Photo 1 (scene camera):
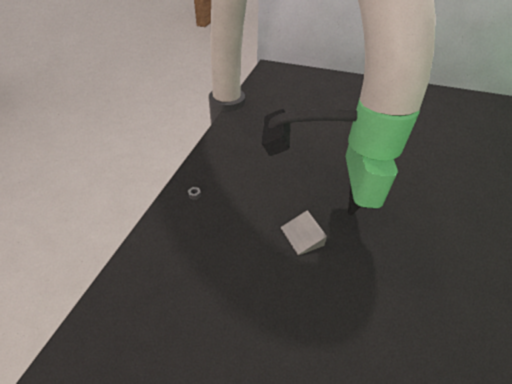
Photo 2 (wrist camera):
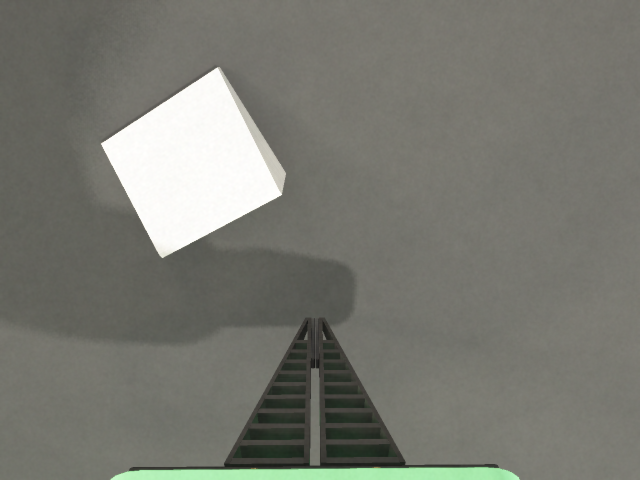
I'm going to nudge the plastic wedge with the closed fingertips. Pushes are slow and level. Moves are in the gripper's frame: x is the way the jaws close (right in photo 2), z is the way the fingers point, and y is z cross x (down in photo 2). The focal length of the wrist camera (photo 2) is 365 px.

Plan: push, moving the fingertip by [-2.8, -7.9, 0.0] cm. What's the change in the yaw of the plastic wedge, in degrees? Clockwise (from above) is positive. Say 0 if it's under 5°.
-30

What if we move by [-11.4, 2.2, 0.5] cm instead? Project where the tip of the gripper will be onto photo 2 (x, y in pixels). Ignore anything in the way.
[95, 349]
